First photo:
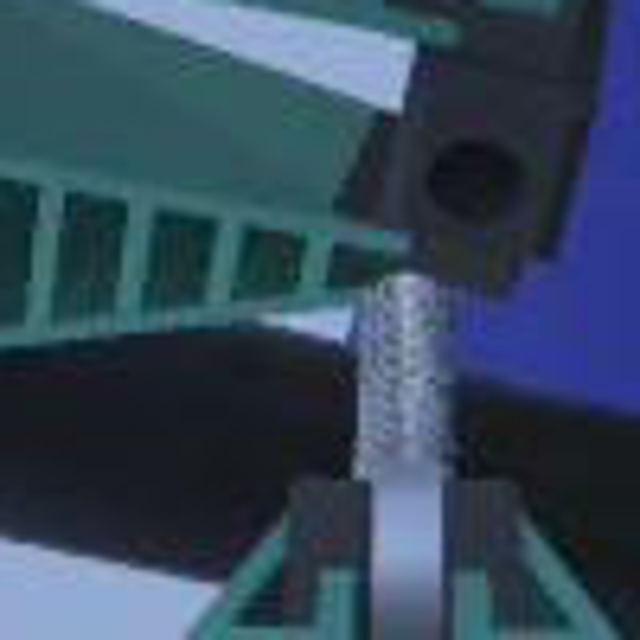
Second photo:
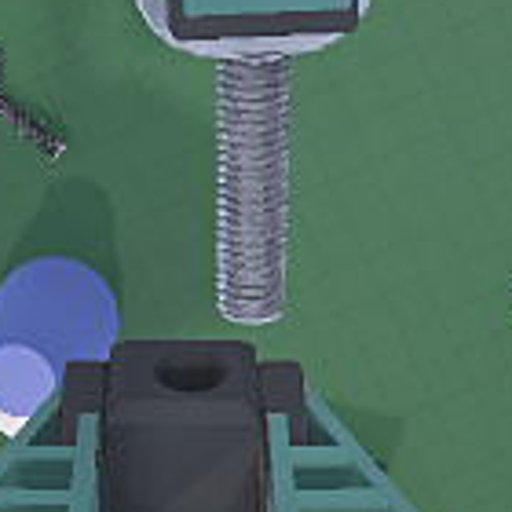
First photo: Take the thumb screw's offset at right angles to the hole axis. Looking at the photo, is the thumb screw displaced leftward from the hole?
Yes

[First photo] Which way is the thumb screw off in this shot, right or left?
It's off to the left.

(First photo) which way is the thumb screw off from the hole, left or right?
left

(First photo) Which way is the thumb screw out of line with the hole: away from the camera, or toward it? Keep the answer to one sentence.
It is out of line away from the camera.

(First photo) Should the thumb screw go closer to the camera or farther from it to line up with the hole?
Closer

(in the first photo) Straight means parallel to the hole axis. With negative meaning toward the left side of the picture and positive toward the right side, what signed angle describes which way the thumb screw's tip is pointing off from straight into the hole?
-6°

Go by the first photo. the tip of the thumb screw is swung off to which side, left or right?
left
